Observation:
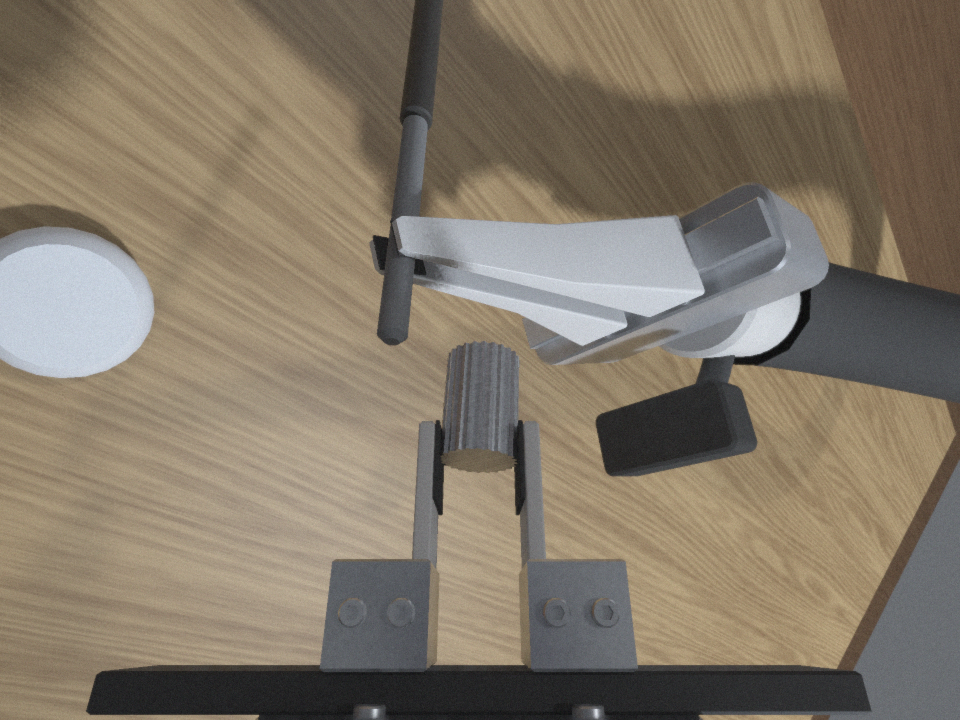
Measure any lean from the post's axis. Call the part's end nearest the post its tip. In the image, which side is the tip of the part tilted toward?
Right
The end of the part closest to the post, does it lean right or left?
It leans right.
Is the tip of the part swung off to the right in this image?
Yes.
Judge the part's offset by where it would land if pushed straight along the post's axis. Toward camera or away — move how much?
4 mm toward the camera.
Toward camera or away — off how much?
4 mm away from the camera.
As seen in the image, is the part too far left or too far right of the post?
Too far right
